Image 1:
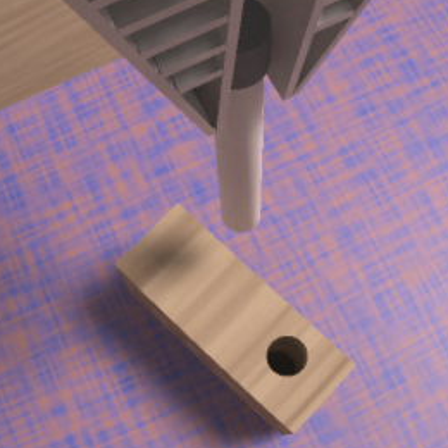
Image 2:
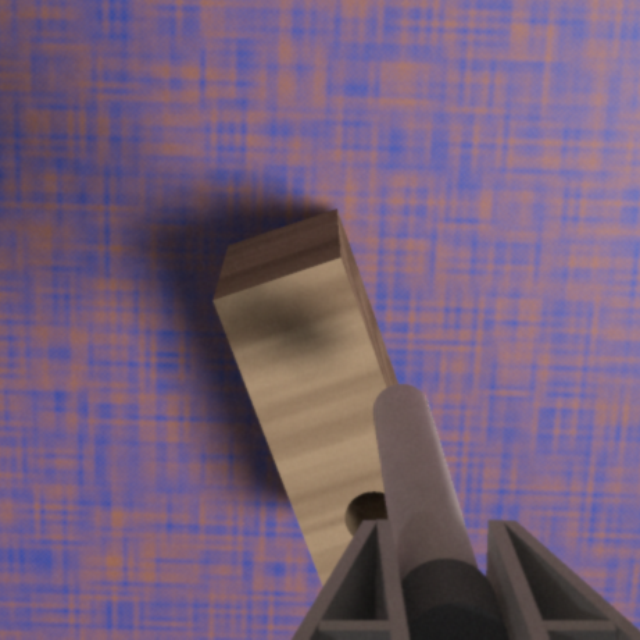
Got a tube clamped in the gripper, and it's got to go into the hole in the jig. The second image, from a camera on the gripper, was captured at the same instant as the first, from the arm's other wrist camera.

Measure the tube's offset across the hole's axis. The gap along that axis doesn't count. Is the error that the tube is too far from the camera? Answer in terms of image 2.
No

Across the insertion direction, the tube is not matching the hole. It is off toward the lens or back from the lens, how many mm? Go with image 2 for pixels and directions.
Toward the lens, 31.7 mm.

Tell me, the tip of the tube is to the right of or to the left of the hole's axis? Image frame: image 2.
Right

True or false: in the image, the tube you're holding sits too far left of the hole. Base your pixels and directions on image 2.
False

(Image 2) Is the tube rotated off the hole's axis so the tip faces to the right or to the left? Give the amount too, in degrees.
Left, 1 degree

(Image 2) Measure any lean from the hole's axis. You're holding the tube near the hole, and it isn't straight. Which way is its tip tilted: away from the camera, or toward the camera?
away
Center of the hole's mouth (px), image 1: (287, 356)
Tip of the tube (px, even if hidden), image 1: (241, 216)
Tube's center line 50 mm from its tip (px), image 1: (237, 110)
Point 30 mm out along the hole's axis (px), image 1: (299, 340)
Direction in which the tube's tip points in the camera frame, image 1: [0.07, 0.44, 0.89]
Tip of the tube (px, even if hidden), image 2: (400, 409)
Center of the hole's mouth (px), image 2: (373, 517)
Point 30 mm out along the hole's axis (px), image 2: (382, 606)
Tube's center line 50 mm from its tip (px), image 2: (430, 542)
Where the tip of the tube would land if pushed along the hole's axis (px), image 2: (391, 354)
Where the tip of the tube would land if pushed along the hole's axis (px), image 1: (238, 244)
